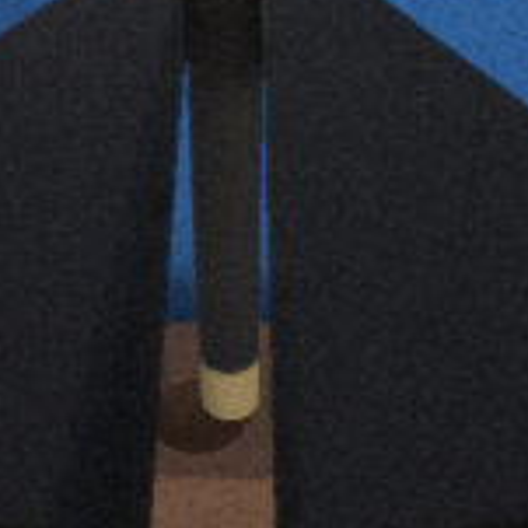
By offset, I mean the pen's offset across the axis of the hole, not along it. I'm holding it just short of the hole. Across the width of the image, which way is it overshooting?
To the right.

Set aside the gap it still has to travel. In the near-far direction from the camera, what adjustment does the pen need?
Move it farther from the camera.

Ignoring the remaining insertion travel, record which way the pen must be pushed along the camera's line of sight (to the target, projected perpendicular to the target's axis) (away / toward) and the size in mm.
Away, 3 mm

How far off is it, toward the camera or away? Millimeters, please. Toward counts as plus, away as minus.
+3 mm
